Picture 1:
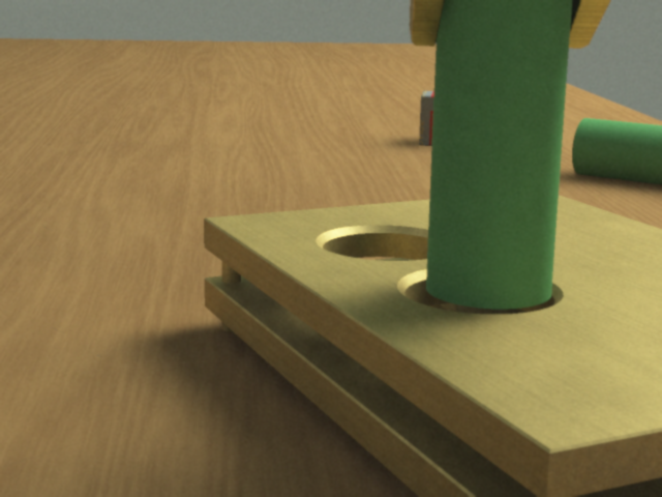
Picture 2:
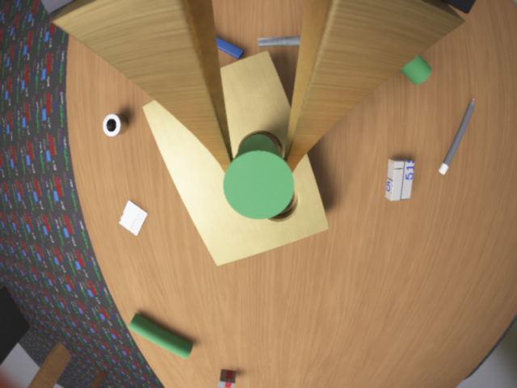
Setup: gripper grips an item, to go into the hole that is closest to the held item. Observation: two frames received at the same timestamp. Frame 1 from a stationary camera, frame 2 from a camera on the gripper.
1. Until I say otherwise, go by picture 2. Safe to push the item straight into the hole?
Yes. It's lined up and straight, so guide it straight in.
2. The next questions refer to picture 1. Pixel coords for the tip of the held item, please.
(488, 290)
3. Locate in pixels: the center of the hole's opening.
(479, 288)
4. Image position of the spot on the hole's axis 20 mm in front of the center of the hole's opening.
(484, 194)
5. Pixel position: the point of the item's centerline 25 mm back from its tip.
(495, 170)
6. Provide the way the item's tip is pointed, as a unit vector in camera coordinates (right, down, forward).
[-0.02, 0.97, 0.25]
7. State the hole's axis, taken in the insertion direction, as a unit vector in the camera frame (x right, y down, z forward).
[-0.02, 0.97, 0.25]
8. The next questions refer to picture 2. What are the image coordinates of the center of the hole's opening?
(260, 153)
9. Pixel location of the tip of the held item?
(258, 151)
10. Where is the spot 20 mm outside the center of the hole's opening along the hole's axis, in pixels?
(260, 157)
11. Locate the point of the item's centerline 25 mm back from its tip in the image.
(258, 156)
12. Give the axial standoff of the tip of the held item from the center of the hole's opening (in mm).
0.2
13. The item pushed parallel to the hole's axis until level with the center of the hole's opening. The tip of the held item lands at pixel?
(258, 151)
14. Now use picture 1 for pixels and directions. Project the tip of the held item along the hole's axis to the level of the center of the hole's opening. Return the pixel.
(488, 290)
